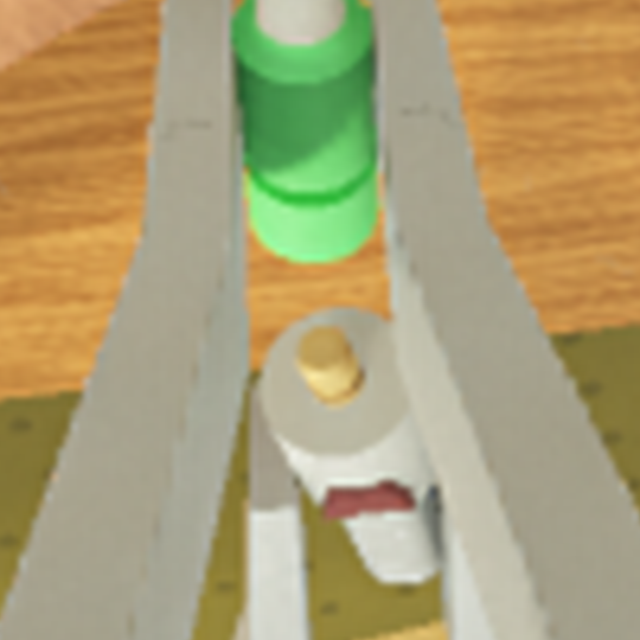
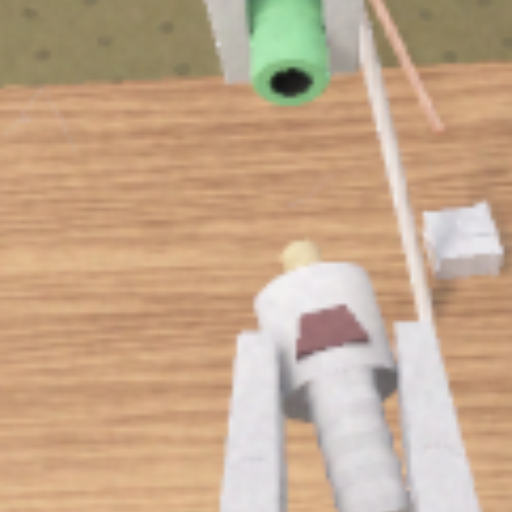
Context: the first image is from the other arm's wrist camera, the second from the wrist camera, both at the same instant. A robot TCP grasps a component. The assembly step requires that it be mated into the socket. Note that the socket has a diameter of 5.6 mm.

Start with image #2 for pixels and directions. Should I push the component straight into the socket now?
Not yet. Swing the component's tail end 11° left and 5° towards the camera, pivoting on its tip. Move the component 3 mm towards the camera. Then slide it straight in.
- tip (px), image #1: (321,348)
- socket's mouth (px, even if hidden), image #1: (314,210)
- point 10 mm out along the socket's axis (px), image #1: (319,283)
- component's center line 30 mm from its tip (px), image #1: (389,489)
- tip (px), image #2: (299,249)
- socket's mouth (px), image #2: (290,82)
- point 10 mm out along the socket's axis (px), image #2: (294,141)
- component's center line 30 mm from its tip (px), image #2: (363,472)
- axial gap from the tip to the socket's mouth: 25 mm
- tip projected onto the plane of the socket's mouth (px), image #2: (290,98)
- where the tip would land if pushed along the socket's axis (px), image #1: (309,178)
